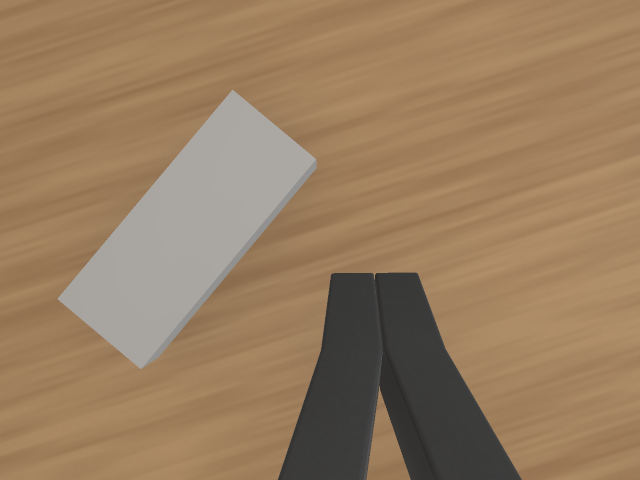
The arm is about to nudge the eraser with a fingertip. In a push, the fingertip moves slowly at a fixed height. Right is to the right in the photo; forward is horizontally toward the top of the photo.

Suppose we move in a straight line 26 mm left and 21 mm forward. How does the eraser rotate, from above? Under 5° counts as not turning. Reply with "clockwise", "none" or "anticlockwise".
anticlockwise
